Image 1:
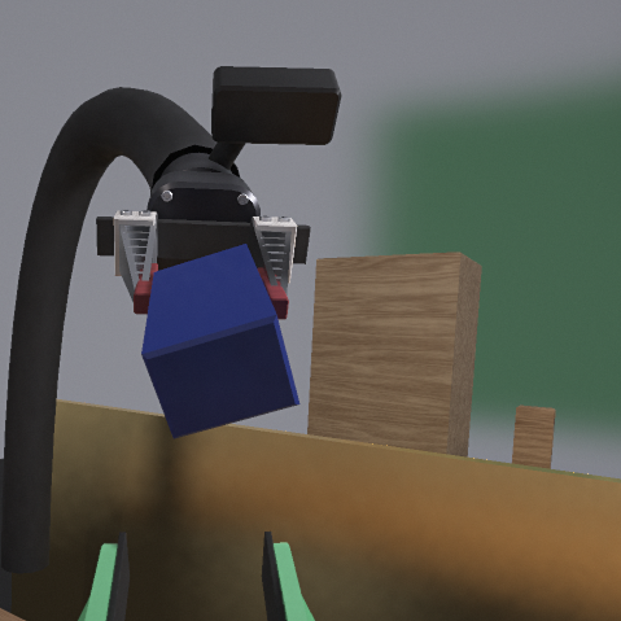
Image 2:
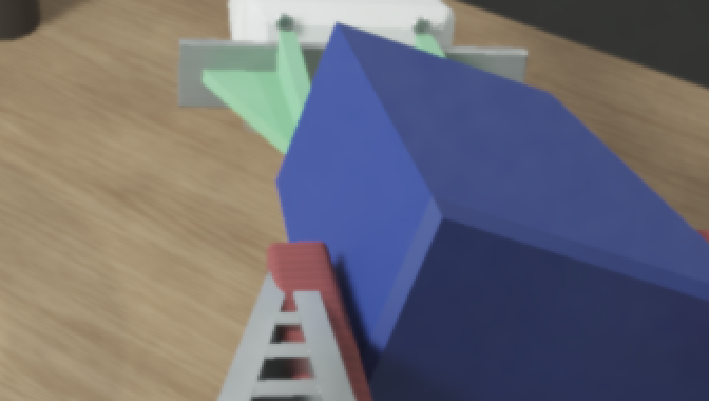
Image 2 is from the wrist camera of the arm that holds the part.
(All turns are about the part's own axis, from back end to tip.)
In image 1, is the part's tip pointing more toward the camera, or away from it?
toward

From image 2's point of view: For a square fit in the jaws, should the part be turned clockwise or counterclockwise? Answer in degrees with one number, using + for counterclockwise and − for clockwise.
19.8
